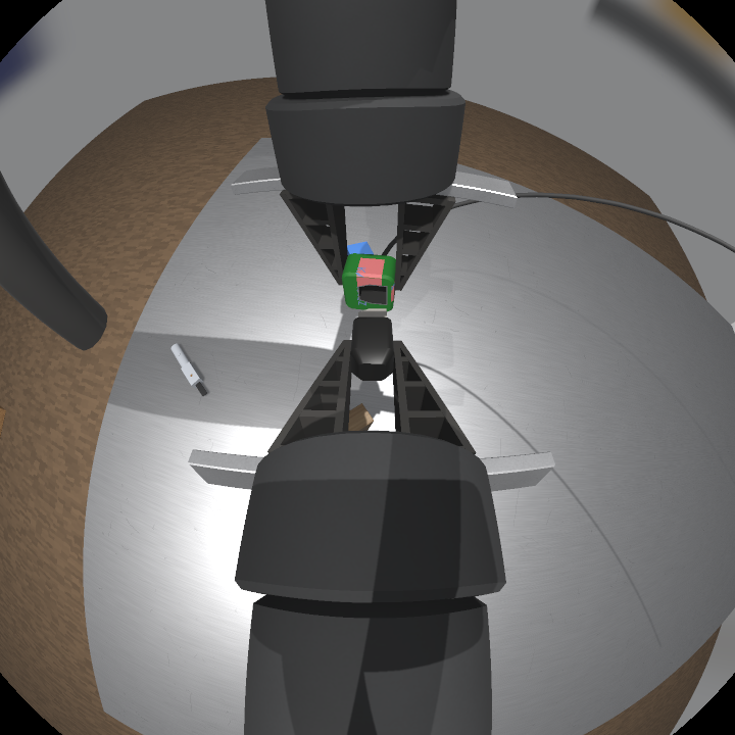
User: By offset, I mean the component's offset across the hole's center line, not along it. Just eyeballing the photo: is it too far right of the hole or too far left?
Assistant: It's too far right.
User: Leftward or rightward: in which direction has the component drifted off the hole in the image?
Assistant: Rightward
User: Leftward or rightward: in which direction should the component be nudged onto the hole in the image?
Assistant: Leftward
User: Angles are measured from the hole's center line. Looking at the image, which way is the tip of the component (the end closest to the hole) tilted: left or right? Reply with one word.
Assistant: left
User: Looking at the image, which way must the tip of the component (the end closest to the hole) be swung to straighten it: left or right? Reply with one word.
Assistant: right
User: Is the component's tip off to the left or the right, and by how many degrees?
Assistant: The left, 6°
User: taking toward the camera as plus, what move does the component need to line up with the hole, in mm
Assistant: +1.8 mm
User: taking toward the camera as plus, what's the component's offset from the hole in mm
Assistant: -1.8 mm
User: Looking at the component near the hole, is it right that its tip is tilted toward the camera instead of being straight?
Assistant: No
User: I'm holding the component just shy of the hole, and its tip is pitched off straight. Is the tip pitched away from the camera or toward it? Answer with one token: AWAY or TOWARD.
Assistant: AWAY
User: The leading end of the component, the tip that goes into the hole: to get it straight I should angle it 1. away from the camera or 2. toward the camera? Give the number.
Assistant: 2
